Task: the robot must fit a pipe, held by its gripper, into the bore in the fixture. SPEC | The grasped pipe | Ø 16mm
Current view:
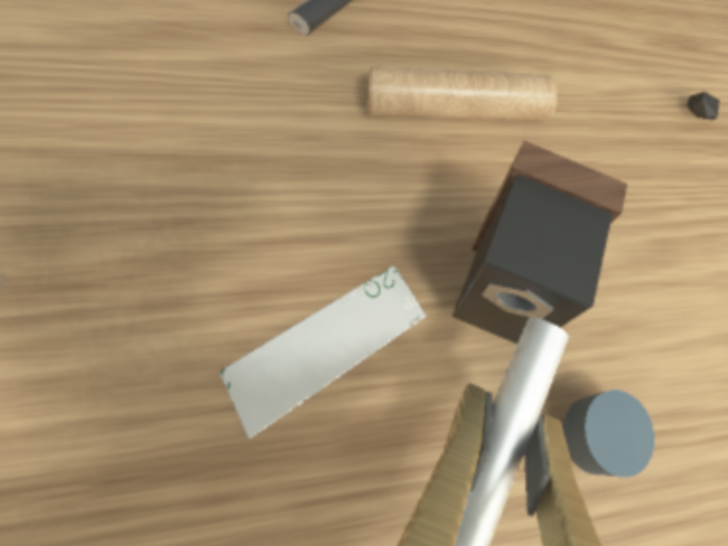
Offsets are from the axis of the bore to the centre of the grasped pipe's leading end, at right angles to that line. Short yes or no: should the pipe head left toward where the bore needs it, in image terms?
Yes

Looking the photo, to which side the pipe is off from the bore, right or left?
Right

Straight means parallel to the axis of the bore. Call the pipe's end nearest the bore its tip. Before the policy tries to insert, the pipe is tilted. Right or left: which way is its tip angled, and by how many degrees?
Right, 7 degrees

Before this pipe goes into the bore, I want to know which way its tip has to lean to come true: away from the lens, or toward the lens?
Away from the lens
